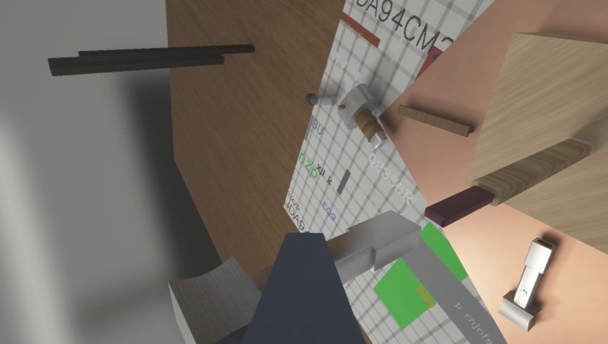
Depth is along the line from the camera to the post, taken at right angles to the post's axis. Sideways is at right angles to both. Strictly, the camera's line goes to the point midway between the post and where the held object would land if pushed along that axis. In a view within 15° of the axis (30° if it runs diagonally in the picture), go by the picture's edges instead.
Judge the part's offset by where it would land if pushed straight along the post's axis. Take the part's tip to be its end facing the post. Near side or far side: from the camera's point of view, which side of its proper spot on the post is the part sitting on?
Far side

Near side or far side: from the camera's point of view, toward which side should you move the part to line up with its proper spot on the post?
Near side

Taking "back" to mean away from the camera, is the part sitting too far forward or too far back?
too far back

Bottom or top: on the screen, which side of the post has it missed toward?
top

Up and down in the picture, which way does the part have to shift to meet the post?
Down

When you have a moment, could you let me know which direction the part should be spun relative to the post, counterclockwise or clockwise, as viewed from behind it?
Clockwise
